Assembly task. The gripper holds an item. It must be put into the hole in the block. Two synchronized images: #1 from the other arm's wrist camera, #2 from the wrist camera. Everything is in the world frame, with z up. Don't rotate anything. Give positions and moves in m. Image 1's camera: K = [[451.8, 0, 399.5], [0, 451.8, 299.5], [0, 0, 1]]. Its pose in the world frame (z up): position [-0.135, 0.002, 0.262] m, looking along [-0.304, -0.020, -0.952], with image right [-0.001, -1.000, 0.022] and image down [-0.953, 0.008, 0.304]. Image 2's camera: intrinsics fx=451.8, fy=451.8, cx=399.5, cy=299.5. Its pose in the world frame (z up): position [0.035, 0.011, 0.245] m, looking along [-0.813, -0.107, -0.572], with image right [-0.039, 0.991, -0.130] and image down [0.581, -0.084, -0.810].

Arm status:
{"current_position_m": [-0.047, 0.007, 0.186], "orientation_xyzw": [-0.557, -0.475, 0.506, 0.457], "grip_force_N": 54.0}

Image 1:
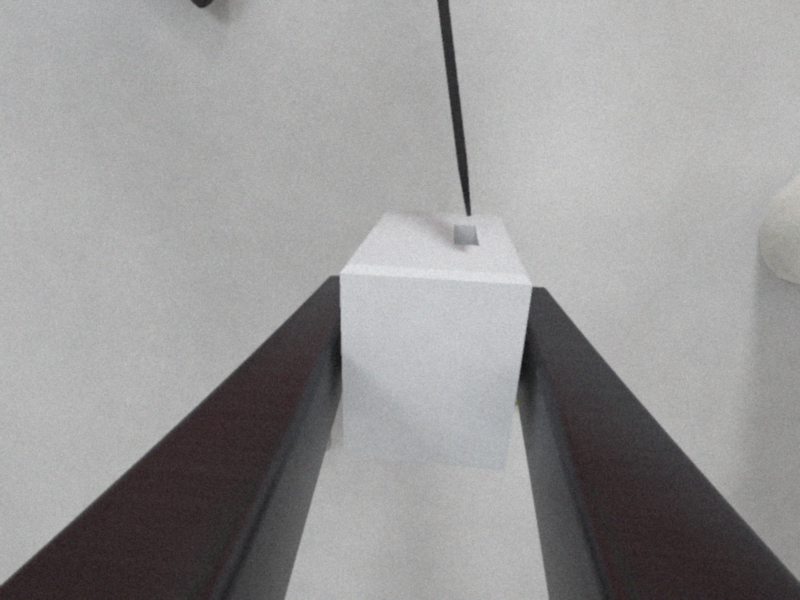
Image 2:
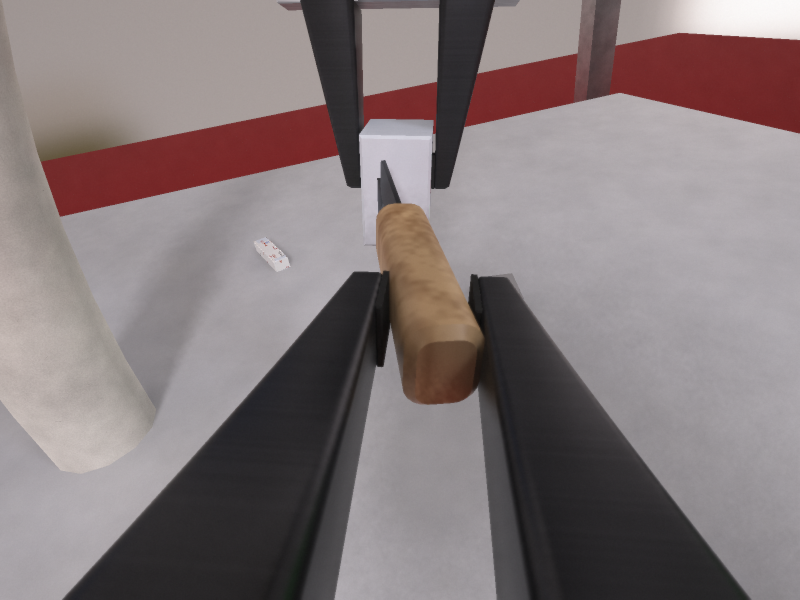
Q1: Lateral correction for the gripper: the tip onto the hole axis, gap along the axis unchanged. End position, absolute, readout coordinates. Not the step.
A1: [-0.046, 0.005, 0.173]
